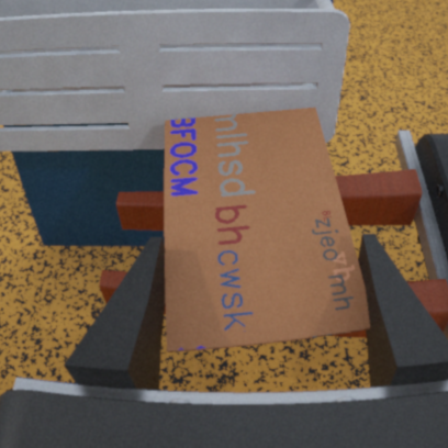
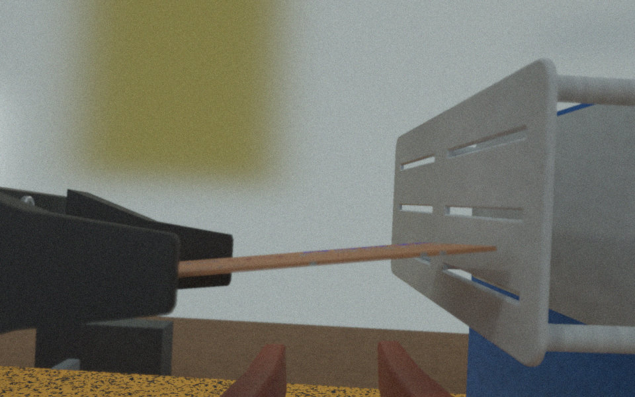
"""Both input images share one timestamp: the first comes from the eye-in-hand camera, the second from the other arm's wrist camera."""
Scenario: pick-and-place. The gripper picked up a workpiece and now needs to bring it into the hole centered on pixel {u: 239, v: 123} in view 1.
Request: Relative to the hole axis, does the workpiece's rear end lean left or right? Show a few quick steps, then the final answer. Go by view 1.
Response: Leading end at (240, 114)
50 mm back along its center line: (256, 229)
If it were straight, that would be at (250, 217)
The difference has a component of 4.9 px right
At about 3.47 px/mm, that's 4.9 / 3.47 = 1.4 mm
Its rear end leans asin(1.4 / 50) = 2° that way, so its leading end points left
So: Right

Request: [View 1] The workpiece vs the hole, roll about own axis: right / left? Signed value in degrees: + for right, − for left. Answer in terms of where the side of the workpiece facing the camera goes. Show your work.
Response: Across its leading end, its midline runs from (169, 120) to (311, 108)
Matched to the hole, that would run from (168, 117) to (311, 111)
So it's rolled about 3° left
So: -3

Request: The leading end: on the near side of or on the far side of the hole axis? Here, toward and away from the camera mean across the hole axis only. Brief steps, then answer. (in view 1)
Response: View 1: leading end at (240, 114), hole at (239, 123)
View 2: leading end at (452, 245), hole at (472, 279)
Let g be the gap along the axis, d the offset away from view 1's camera, and s the offset to the right in view 1
s ≈ 0.6 mm
In view 1 it looks -3.2 mm out along the axis: 0.6 g + 0.8 d = -3.2
In view 2 it looks 4.6 mm out along the axis: 0.95 g + 0.01 d - 0.31 s = 4.6
Solving: g = 5.1 mm, d = -7.8 mm
So: Near side

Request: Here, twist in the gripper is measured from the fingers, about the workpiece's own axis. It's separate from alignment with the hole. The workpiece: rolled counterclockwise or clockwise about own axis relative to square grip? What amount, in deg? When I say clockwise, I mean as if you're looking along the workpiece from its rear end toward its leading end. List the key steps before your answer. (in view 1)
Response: Across its leading end, its midline runs from (169, 120) to (311, 108)
Square in the fingers, that would run from (169, 121) to (311, 107)
So it's rolled about 1° clockwise
So: Clockwise, 1 degree

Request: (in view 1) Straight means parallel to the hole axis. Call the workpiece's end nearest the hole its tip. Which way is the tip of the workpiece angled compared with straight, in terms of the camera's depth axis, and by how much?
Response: Toward the camera, 7°

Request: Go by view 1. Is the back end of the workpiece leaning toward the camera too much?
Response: No
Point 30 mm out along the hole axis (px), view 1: (244, 178)
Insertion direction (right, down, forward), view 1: [-0.09, -0.59, 0.80]
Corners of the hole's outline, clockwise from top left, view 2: (442, 263), (517, 293), (517, 303), (442, 270)
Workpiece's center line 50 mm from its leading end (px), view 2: (244, 262)
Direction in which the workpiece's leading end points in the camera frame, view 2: [0.99, -0.07, 0.09]
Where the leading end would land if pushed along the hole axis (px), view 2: (474, 246)
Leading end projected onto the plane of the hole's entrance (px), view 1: (239, 105)
